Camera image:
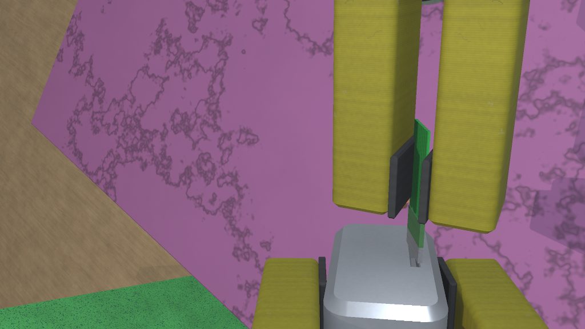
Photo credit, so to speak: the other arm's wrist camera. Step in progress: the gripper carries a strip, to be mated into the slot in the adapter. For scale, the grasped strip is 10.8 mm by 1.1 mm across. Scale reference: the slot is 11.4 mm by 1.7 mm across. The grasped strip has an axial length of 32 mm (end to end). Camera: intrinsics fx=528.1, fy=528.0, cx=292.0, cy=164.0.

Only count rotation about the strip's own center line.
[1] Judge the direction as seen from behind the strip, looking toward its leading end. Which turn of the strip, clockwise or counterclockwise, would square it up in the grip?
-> clockwise
